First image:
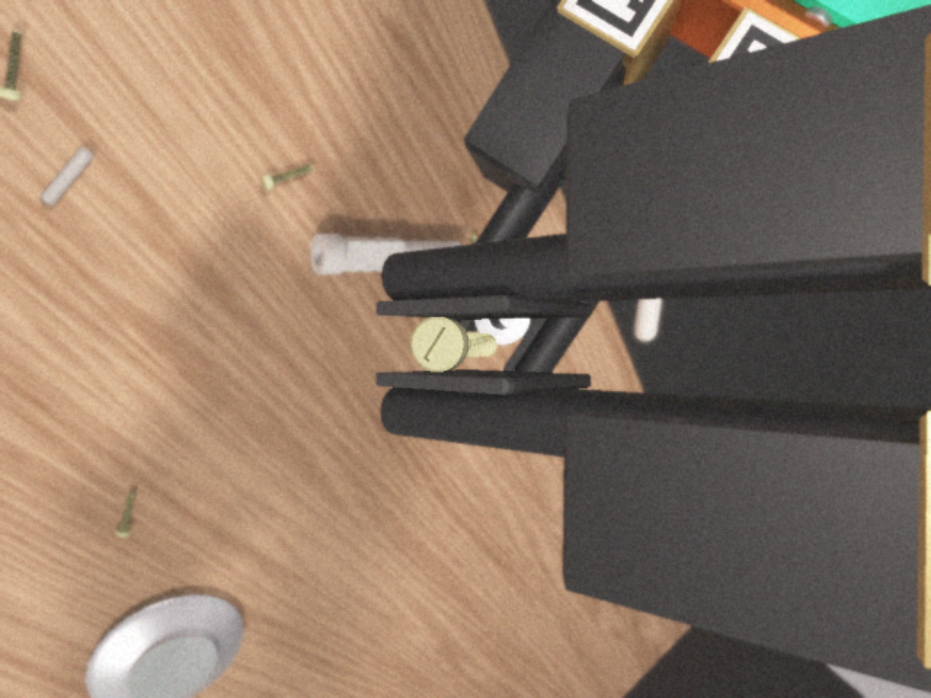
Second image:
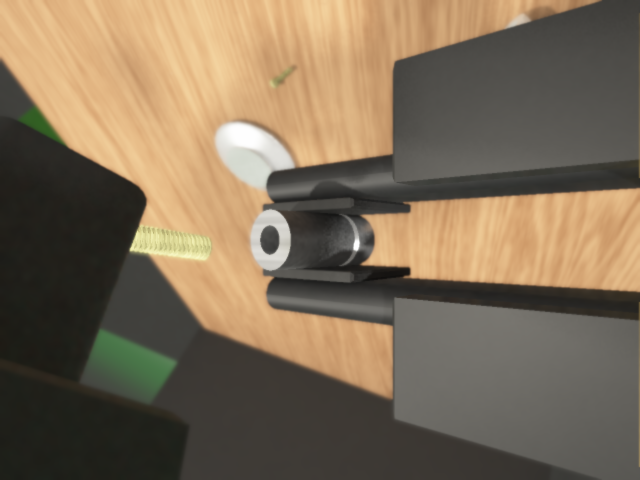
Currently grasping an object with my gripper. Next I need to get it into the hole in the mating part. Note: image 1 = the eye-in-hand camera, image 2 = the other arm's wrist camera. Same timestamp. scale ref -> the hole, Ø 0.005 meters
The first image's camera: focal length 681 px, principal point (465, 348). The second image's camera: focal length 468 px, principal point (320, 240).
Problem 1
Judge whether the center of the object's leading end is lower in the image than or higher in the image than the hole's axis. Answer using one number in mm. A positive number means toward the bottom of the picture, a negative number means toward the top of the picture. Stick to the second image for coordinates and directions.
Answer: 1.3

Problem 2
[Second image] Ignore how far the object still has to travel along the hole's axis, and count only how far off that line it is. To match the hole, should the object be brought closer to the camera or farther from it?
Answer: Closer

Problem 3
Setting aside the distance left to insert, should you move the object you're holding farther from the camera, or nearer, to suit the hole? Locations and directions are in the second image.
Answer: Nearer

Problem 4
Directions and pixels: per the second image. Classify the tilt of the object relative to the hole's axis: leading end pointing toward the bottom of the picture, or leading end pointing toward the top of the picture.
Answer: Down

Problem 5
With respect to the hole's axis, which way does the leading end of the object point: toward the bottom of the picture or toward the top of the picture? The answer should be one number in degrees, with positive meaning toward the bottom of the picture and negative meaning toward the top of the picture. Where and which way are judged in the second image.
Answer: 8
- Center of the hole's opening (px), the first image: (501, 316)
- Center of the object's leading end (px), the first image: (486, 344)
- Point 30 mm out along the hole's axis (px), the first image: (476, 318)
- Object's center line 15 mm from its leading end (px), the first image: (459, 344)
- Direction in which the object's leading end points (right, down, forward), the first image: [0.30, 0.00, 0.95]
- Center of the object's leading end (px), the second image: (205, 248)
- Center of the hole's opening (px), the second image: (269, 240)
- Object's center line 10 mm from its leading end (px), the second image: (145, 239)
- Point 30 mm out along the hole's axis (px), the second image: (80, 240)
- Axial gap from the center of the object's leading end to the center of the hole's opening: 9.3 mm
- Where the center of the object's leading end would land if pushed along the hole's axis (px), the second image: (251, 247)
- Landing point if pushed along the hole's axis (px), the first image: (493, 342)

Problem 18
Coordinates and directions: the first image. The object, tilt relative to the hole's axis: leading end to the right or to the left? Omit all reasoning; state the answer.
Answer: Right

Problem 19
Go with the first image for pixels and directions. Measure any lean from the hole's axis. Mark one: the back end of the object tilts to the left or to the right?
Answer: left

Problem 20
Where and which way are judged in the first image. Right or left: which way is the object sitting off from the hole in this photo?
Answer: left

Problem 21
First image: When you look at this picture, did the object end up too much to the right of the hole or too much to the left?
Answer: left
